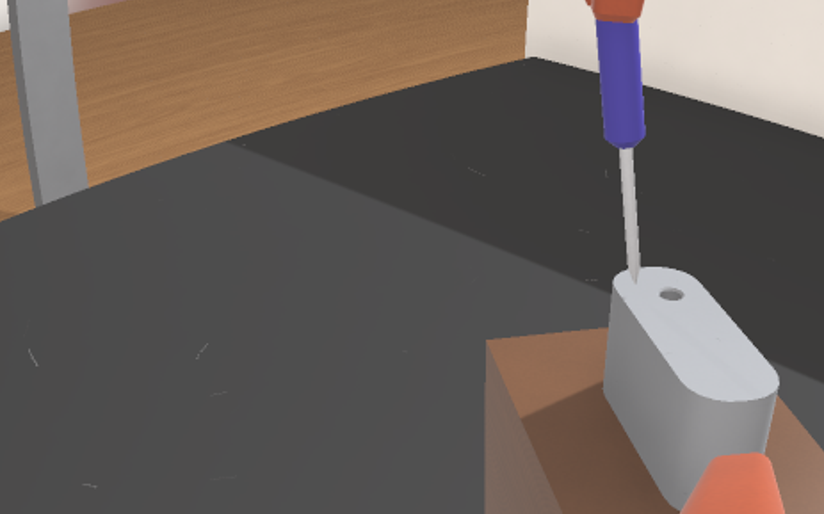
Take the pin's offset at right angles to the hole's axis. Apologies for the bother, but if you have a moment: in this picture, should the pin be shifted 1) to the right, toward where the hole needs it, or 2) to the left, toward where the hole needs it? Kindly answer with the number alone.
1
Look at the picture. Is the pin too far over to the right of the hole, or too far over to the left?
left
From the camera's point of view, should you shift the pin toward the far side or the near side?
The far side
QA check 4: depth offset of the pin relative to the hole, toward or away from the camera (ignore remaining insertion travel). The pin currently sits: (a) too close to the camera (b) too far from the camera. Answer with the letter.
a
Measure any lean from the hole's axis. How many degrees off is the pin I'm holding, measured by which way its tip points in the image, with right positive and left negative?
9.1°
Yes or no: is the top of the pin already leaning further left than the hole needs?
yes
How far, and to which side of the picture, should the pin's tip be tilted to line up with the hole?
9.1° to the left
